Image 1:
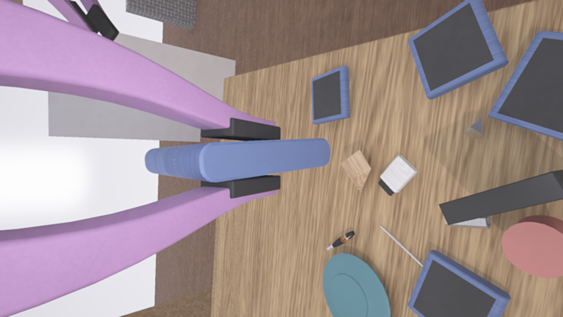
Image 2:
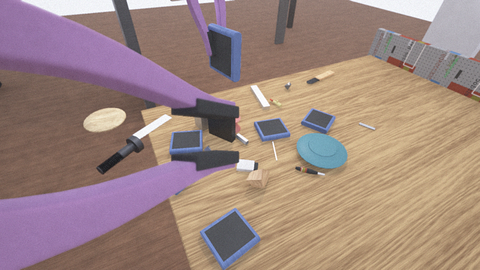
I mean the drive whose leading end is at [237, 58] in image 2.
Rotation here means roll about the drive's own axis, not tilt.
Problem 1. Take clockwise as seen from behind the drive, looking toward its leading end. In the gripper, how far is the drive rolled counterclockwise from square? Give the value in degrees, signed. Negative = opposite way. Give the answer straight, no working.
4
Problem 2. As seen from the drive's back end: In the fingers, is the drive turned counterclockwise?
Yes
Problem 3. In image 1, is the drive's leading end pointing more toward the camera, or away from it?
Away
